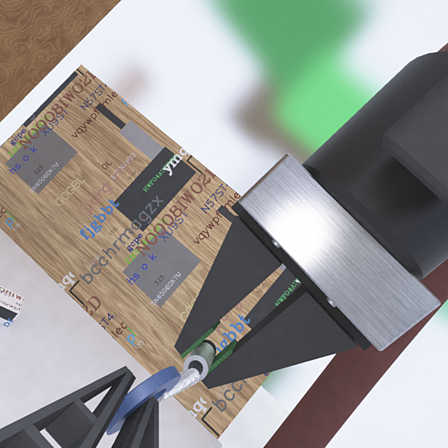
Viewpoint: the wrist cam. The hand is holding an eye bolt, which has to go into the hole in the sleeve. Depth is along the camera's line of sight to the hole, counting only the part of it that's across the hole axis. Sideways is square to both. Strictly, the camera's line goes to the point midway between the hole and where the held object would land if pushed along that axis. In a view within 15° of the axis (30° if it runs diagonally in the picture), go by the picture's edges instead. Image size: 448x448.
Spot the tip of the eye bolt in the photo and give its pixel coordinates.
[192, 376]
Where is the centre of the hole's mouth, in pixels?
[195, 368]
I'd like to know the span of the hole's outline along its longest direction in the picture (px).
16 px
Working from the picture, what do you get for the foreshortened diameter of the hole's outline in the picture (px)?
15 px
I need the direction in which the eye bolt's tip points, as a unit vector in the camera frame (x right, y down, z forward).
[0.28, 0.29, 0.91]
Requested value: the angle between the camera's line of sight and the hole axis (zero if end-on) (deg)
21.7°
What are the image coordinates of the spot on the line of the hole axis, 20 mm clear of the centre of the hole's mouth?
[185, 386]
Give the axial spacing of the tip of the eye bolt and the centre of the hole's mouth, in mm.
18.0 mm
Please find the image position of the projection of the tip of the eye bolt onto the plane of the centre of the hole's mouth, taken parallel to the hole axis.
[201, 361]
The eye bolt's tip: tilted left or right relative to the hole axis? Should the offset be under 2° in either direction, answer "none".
right
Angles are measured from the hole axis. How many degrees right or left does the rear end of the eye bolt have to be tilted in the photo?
13.9° right.
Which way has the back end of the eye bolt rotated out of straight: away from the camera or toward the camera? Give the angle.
Toward the camera, 3.9°
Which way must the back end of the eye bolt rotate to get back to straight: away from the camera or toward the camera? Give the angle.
Away from the camera, 3.9°
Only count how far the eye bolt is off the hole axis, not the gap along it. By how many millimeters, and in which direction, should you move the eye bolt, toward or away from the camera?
4.2 mm away from the camera
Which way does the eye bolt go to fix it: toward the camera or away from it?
Away from the camera, 4.2 mm.
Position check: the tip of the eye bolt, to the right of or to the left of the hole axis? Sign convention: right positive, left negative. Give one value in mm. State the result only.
0.7
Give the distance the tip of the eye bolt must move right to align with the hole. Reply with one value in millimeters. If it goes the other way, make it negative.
-0.7
